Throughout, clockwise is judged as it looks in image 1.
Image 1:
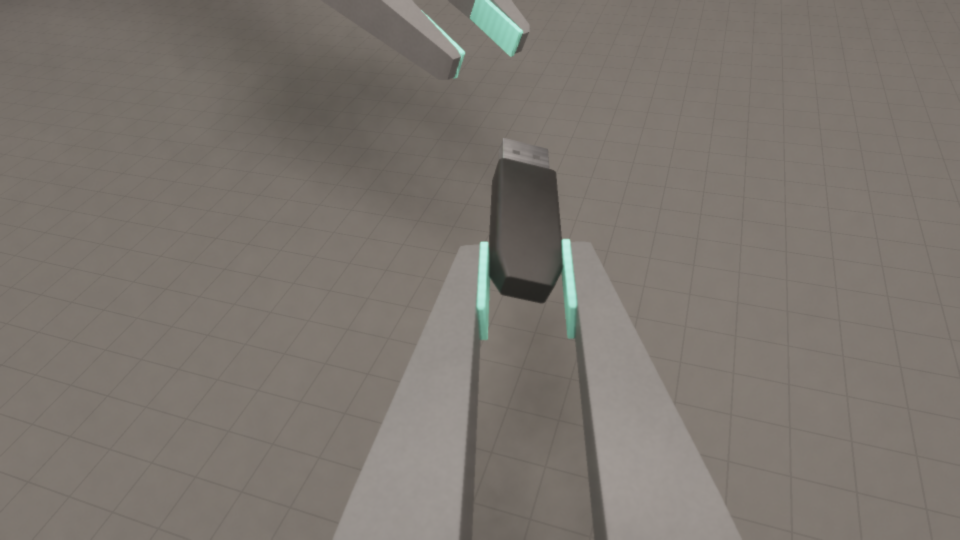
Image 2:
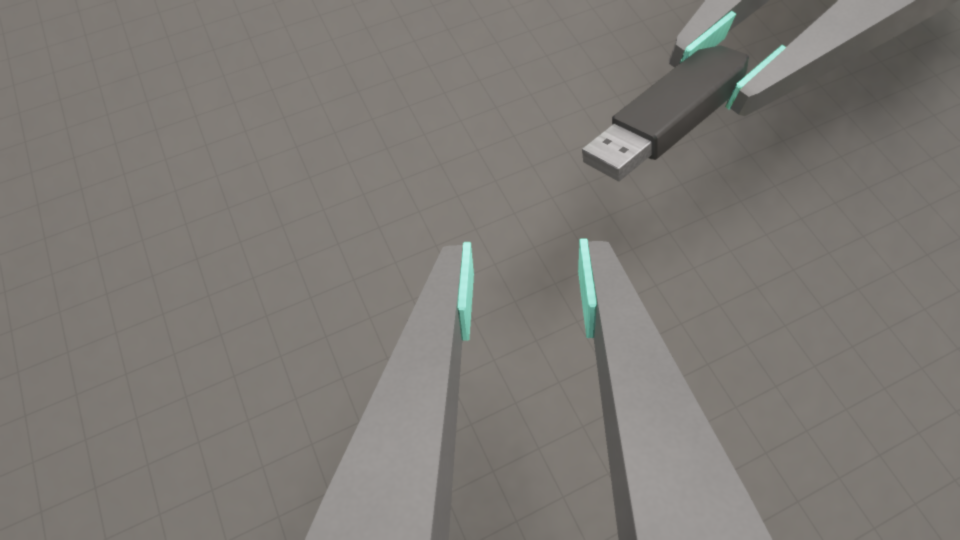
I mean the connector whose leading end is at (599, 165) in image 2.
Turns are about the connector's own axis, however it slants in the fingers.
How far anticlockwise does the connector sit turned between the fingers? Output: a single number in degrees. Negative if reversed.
-18
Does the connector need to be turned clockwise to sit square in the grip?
no
